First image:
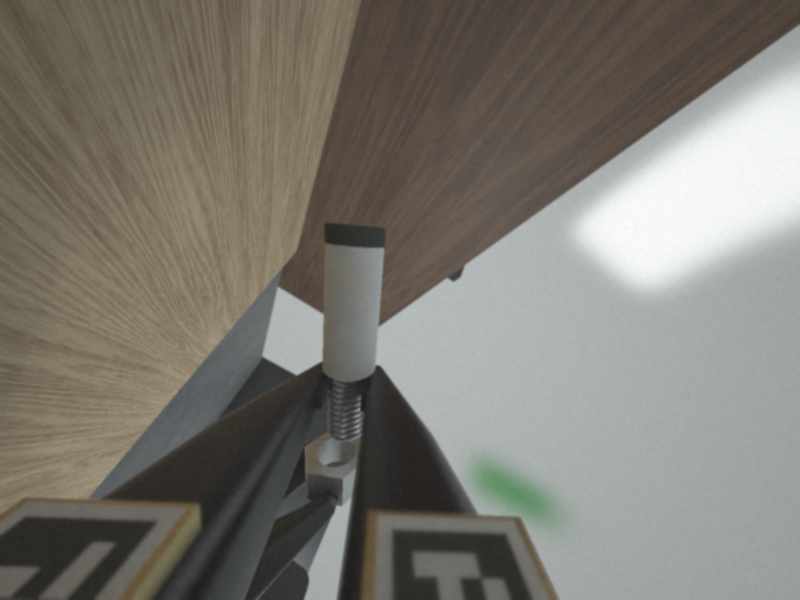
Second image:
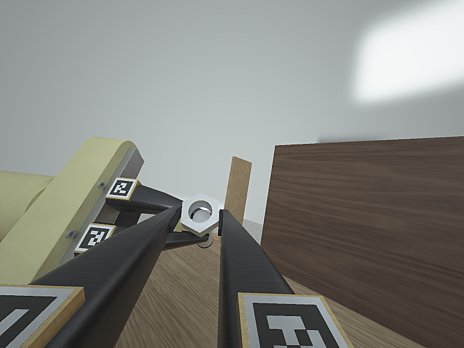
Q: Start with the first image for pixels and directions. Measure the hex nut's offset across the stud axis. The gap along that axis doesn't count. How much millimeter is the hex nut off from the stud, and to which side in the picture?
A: 2.7 mm to the left
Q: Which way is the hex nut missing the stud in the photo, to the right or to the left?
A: It's missing it to the left.
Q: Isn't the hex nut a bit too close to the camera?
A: No
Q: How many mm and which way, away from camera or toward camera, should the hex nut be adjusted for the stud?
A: 1.1 mm toward the camera.
